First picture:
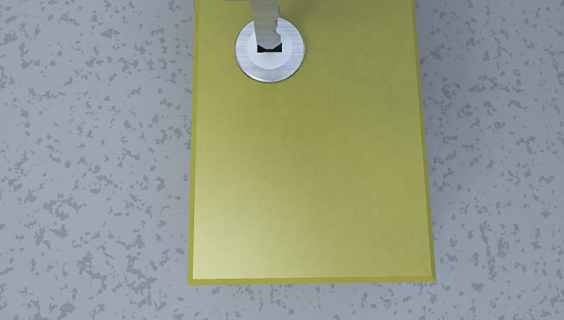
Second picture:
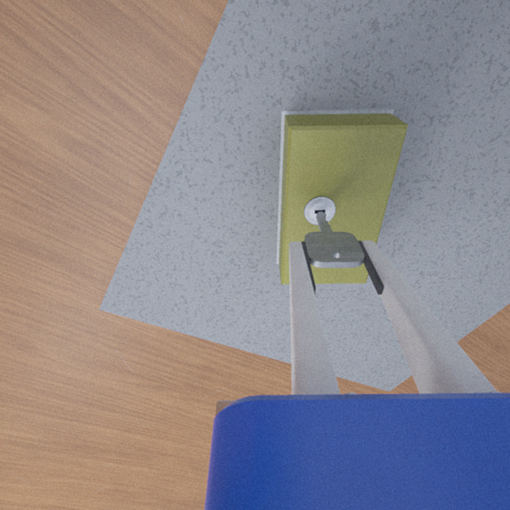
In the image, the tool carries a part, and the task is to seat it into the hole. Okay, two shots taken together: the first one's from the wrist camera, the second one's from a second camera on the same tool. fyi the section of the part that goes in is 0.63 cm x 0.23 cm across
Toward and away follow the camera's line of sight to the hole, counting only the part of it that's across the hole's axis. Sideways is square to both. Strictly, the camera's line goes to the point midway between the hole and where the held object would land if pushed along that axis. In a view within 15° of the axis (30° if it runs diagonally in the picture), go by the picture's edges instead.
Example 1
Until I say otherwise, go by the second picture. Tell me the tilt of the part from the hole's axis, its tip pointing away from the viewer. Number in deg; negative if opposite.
0
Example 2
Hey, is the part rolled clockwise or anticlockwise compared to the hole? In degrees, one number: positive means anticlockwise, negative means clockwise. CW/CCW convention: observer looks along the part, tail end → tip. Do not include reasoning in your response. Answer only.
0
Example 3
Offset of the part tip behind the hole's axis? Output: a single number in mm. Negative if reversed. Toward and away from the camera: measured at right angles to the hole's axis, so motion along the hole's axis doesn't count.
0
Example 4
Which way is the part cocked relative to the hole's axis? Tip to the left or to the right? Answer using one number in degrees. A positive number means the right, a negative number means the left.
0
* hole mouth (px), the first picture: (269, 47)
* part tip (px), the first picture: (269, 44)
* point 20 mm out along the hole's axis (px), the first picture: (266, 6)
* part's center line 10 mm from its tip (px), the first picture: (267, 25)
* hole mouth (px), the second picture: (319, 211)
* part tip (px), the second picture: (320, 213)
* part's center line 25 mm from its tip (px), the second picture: (328, 235)
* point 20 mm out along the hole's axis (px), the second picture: (326, 229)
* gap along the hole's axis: 2 mm
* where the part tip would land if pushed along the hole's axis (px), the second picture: (319, 212)
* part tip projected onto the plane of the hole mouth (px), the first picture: (269, 48)
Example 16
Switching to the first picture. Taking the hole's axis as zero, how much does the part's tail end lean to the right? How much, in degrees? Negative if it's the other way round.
0
